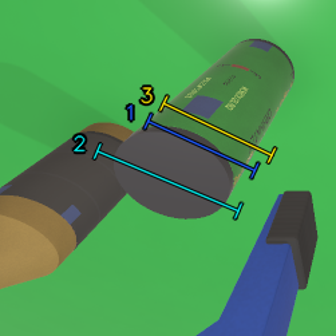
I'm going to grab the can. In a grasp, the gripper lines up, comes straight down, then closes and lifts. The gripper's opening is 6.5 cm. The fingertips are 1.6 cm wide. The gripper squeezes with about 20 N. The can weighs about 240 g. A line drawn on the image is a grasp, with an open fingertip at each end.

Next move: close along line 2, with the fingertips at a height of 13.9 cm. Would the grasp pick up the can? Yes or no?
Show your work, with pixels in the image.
Open fingertips: (97, 151) and (238, 210)
Way in: clear.
Between the pads: nothing. They close 0.5 cm short of it.
Answer: No
